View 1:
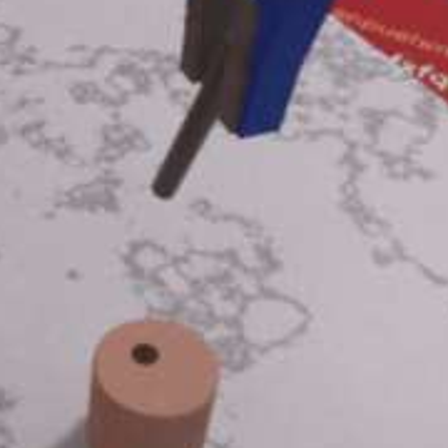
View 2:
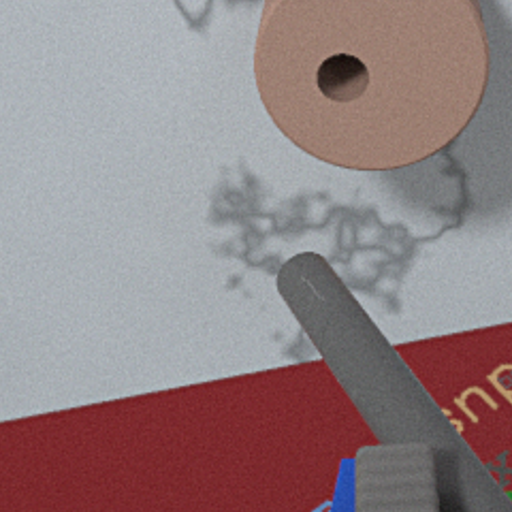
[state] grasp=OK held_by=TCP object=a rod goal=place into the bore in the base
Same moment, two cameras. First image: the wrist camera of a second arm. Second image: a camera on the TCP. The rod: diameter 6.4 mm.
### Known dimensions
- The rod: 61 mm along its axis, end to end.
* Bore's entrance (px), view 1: (144, 354)
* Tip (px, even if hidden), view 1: (163, 189)
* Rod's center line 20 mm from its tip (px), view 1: (185, 148)
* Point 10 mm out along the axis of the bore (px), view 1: (148, 331)
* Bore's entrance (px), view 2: (342, 78)
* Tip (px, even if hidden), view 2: (301, 275)
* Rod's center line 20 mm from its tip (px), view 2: (367, 366)
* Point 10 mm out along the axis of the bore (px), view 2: (341, 104)
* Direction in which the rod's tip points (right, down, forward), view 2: [-0.41, -0.31, 0.86]
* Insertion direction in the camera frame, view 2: [-0.04, -0.35, 0.94]
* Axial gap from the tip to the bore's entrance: 58.8 mm
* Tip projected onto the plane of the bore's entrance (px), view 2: (319, 77)
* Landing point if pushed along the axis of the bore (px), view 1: (141, 344)
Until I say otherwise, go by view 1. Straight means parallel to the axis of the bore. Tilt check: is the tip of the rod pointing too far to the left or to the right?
left
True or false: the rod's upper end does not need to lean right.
true
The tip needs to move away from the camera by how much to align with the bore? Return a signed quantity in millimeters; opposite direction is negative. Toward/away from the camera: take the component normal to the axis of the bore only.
-3.3
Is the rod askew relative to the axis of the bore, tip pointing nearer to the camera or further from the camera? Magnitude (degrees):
19 degrees further
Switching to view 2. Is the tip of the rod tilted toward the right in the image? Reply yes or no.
no
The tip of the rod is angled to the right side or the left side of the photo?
It is angled to the left side.
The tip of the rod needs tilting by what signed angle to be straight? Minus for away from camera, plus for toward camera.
+3°
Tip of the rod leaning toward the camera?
No
